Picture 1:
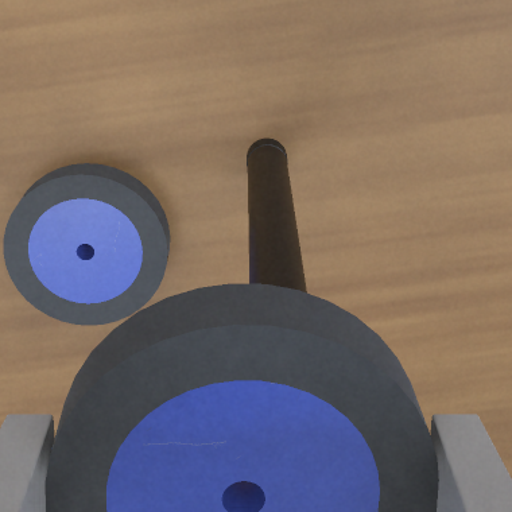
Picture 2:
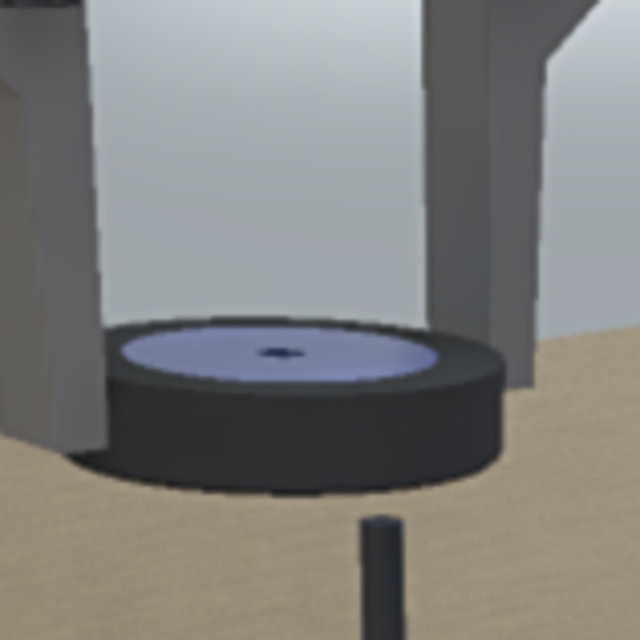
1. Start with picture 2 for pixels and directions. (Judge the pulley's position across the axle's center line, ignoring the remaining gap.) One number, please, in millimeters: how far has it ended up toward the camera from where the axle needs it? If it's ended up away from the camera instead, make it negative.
-2.5 mm

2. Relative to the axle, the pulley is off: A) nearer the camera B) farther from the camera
B

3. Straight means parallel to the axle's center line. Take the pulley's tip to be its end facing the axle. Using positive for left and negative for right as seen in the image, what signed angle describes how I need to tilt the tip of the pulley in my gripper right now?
-2.1°

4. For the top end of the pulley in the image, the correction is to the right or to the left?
left

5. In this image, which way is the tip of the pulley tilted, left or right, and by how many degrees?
Left, 2.1 degrees

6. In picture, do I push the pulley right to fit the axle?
Yes

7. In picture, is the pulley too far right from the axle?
No

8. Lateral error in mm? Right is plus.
-9.7 mm
